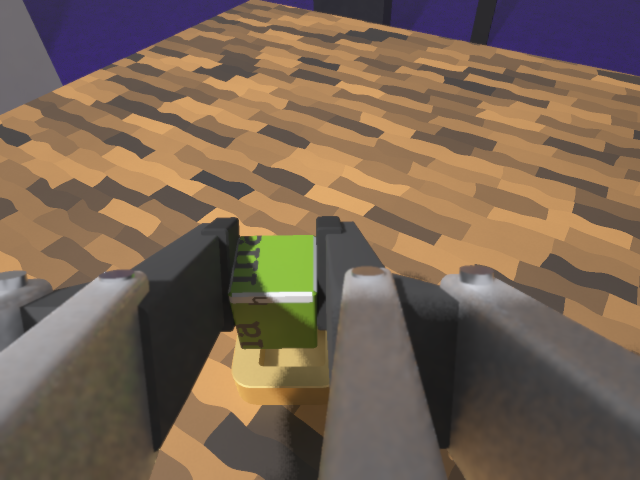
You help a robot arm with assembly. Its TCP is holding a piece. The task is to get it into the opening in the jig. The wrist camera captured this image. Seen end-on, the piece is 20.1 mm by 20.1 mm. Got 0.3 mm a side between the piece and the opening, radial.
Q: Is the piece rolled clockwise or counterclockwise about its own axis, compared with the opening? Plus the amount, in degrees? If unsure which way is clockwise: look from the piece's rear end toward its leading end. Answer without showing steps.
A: 2° counterclockwise
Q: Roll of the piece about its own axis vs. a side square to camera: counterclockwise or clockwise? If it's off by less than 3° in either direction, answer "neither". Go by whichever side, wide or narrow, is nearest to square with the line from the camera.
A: Clockwise
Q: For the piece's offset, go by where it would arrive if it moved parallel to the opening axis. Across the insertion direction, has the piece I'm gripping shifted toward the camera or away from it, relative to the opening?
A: It has shifted toward the camera.
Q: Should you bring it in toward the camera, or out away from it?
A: Out away from it
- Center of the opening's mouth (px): (293, 336)
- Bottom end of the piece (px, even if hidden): (281, 318)
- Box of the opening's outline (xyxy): [258, 310, 325, 366]
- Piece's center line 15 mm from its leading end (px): (277, 282)
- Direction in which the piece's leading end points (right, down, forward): [0.01, 0.72, 0.69]
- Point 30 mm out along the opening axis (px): (285, 278)
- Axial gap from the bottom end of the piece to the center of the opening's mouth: 22 mm
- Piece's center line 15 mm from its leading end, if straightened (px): (275, 284)
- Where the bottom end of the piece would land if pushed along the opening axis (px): (287, 358)
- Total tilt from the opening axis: 2°
